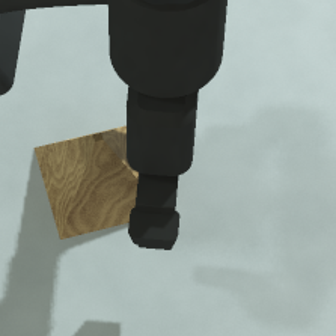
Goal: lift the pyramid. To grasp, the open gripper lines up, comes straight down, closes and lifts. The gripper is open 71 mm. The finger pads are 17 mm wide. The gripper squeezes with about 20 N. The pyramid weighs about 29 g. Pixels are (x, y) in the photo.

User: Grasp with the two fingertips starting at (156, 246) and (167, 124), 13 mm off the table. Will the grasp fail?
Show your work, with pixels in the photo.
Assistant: Way in: clear.
The fingers overlap it by 1 mm from their tips.
They meet a corner or a slope.
That's too steep for friction to hold.
Answer: Yes.
